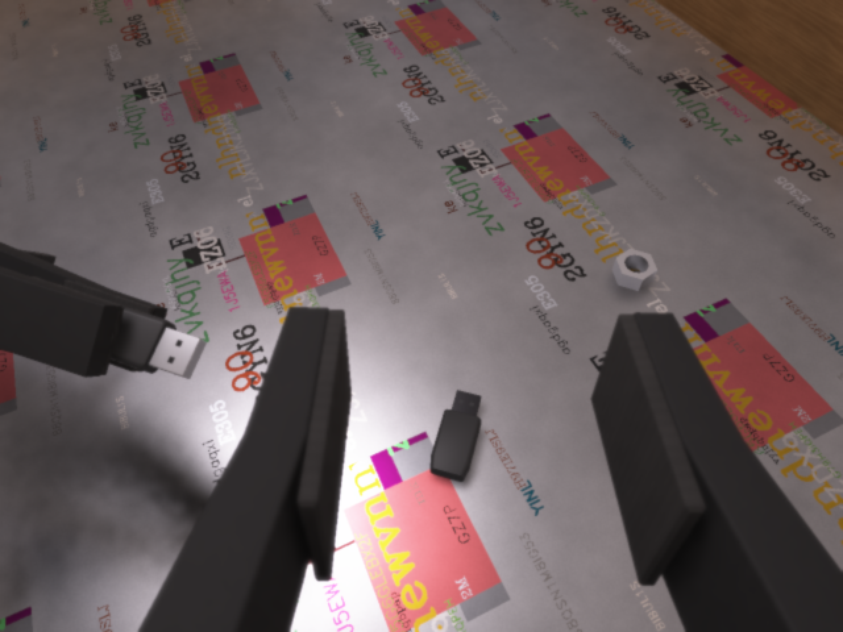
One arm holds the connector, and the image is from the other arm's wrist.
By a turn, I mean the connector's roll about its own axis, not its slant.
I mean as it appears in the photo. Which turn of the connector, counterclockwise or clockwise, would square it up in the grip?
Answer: counterclockwise

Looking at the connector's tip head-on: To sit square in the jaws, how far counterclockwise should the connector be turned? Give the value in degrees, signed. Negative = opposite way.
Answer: 18

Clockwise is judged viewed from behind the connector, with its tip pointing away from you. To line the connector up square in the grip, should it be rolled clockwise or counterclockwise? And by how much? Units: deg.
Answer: 18° clockwise

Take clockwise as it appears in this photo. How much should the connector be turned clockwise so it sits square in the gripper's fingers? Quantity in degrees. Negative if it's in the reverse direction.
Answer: -18
